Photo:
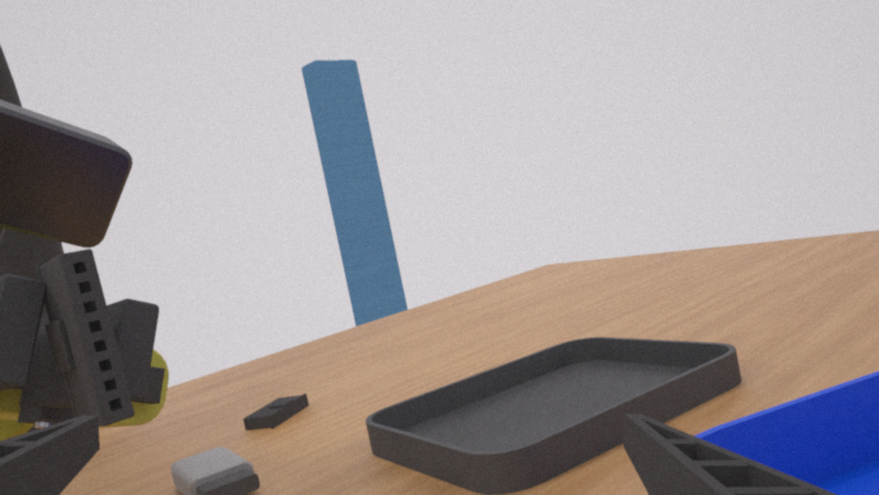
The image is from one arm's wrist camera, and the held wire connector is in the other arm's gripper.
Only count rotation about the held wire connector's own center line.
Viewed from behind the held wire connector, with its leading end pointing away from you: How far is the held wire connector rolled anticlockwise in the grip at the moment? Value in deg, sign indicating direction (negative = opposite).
-24
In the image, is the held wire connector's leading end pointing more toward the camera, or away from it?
Toward
